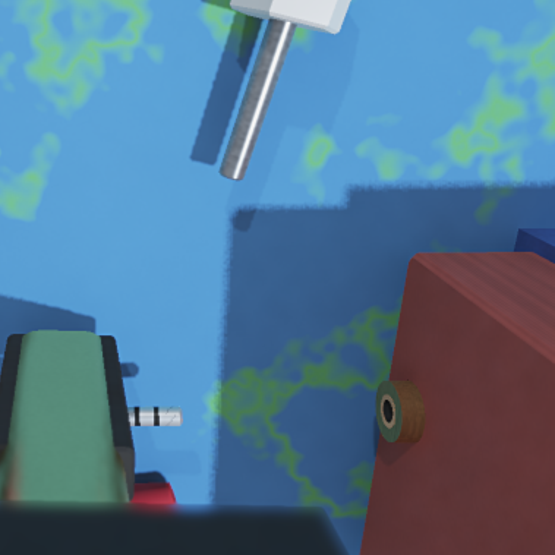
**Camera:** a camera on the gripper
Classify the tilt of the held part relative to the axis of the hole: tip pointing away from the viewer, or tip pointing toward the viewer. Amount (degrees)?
toward, 4.6°
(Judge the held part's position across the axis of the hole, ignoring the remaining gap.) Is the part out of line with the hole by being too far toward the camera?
Yes
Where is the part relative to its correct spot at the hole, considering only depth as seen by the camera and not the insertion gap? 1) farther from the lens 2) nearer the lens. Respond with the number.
2
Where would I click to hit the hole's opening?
[388, 411]
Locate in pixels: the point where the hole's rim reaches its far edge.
[383, 411]
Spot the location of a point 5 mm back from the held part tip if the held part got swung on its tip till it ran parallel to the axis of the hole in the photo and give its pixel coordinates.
[154, 415]
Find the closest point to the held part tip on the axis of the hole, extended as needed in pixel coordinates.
[180, 409]
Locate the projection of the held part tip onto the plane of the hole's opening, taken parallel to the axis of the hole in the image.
[392, 418]
